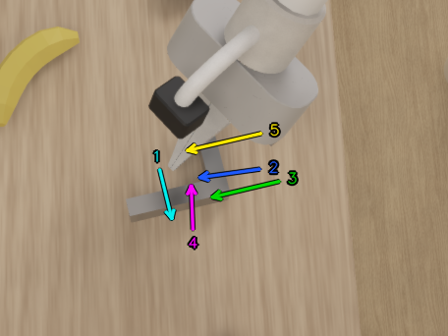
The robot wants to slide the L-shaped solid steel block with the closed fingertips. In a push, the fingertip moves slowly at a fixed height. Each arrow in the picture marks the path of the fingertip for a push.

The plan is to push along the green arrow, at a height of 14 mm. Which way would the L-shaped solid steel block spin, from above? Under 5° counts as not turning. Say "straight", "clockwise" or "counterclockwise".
clockwise
